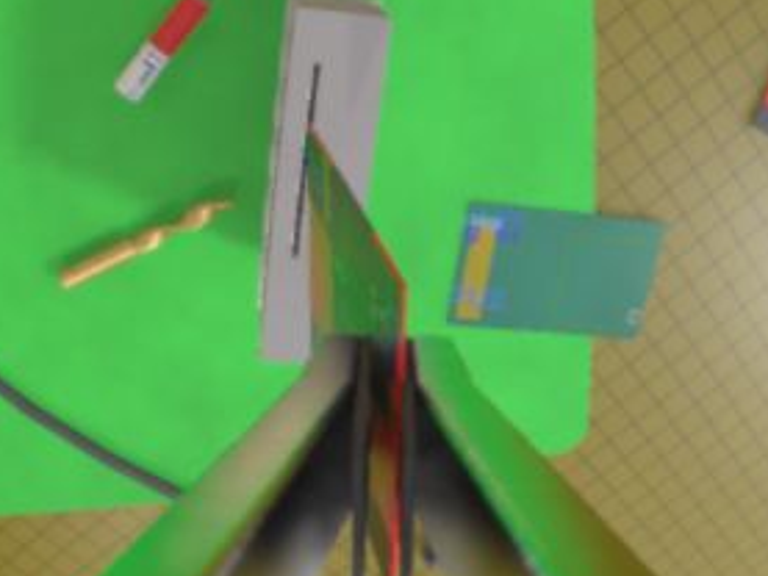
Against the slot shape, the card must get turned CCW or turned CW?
CW
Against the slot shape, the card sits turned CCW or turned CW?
CCW
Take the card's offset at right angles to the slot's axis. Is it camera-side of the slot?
No.
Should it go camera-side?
Yes.
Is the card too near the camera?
No
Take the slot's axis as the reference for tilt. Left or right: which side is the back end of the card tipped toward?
Right
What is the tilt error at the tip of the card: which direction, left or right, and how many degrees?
Left, 6°
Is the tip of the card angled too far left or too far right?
Too far left
